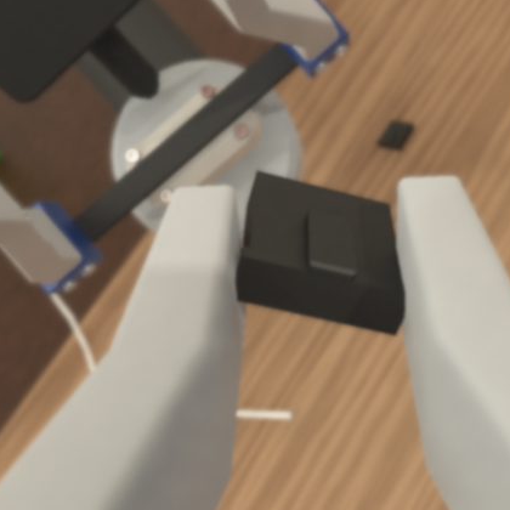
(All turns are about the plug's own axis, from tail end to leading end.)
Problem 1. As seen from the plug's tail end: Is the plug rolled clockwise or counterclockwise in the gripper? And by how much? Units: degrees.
clockwise, 18.9°
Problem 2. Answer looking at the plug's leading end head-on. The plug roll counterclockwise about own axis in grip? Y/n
yes
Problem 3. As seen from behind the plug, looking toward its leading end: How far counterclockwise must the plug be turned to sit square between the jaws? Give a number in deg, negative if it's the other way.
18.9
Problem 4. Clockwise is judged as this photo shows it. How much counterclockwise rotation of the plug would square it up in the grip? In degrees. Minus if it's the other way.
18.9
